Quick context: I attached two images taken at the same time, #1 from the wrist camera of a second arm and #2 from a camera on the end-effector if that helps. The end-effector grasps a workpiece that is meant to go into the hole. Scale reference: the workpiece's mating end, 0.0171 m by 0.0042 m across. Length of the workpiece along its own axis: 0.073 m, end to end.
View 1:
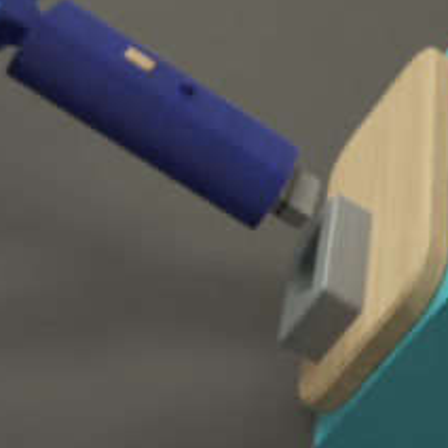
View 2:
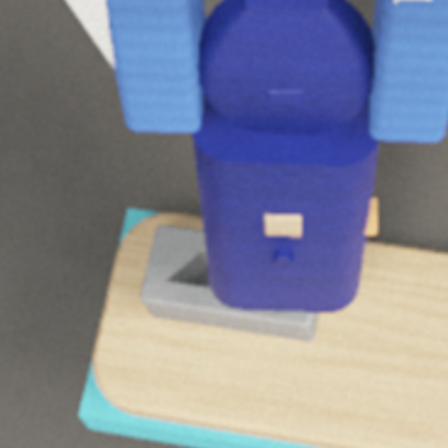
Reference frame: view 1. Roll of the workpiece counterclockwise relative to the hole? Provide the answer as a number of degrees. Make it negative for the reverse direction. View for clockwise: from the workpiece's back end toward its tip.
10

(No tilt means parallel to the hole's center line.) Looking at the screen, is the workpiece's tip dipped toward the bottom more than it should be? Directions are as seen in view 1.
Yes

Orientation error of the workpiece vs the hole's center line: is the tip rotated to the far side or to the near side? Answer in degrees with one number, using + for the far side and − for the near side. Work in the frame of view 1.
-7

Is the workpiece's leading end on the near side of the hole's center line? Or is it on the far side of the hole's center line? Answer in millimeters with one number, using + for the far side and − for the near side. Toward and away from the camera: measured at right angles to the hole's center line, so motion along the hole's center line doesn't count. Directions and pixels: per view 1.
7

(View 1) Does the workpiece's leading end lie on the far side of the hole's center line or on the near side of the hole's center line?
far side
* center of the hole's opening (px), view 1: [307, 264]
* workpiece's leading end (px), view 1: [309, 209]
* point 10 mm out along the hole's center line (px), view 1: [252, 231]
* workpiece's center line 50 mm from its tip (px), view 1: [32, 32]
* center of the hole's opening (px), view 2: [231, 273]
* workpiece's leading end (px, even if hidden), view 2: [284, 294]
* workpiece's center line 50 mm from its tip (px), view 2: [286, 119]
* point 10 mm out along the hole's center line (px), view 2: [220, 245]
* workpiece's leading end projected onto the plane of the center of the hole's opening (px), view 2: [286, 301]
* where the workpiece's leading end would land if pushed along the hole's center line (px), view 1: [323, 217]

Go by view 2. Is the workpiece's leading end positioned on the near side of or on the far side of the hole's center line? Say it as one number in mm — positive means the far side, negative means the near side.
-7

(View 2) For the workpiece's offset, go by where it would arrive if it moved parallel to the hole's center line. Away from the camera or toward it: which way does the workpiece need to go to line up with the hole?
away
